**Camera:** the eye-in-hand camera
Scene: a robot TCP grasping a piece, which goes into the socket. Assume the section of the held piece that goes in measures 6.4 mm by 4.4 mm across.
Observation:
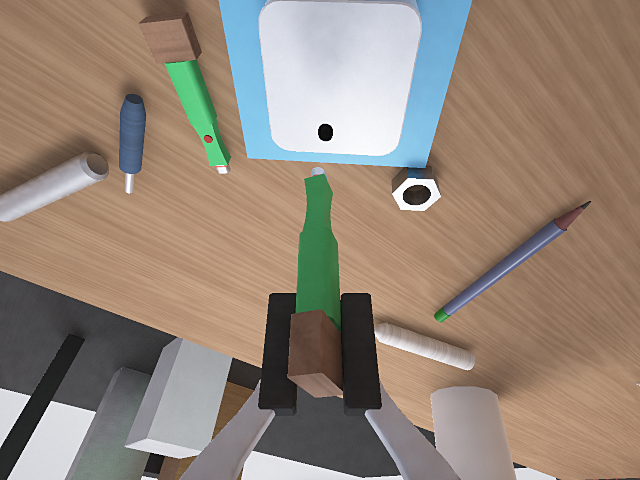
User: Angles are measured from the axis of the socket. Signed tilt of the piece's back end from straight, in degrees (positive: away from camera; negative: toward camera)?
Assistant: +2°
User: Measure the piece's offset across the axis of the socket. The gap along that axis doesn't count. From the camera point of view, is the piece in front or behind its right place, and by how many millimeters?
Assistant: In front, 1.6 mm
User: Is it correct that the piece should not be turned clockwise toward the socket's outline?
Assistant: No
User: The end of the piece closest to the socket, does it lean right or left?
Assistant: It leans left.
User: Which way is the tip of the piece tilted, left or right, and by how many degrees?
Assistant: Left, 5 degrees
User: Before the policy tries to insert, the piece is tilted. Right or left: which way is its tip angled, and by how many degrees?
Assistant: Left, 5 degrees
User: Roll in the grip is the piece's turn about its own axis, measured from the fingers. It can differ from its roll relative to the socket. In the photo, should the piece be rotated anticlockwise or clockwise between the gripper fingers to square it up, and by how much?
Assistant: It should be rotated 20° clockwise between the fingers.
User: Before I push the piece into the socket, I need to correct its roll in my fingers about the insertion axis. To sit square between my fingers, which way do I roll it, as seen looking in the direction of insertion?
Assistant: Clockwise
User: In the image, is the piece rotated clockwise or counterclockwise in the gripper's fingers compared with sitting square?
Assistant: counterclockwise
